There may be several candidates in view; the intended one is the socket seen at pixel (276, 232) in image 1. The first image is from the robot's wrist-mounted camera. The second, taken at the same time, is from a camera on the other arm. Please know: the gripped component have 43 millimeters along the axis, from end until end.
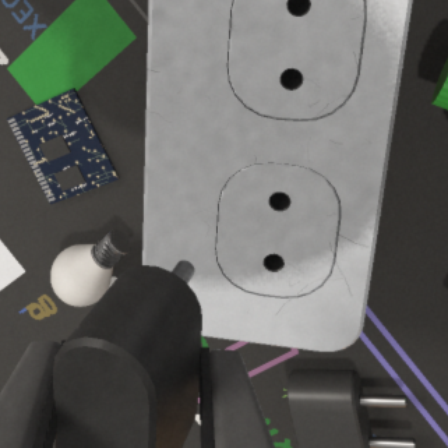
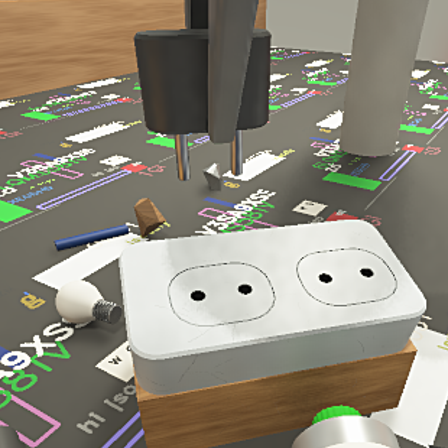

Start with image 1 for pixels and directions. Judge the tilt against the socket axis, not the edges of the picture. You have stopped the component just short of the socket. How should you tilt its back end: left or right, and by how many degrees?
Right, 11.8°

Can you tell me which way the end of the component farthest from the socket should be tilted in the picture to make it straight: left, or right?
Right

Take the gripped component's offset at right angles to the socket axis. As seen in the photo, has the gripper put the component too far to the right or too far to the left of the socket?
It has put it too far to the left.
